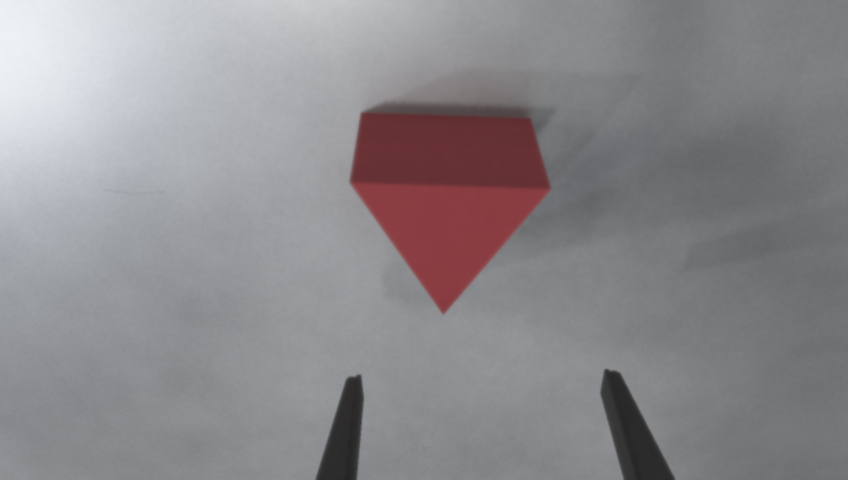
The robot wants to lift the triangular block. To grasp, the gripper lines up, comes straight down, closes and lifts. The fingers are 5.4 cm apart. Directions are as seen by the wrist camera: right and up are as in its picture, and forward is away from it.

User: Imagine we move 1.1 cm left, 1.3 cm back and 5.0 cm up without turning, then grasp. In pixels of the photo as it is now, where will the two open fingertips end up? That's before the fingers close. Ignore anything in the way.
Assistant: (306, 156) and (567, 149)

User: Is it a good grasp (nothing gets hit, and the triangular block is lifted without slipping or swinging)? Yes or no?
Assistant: Yes
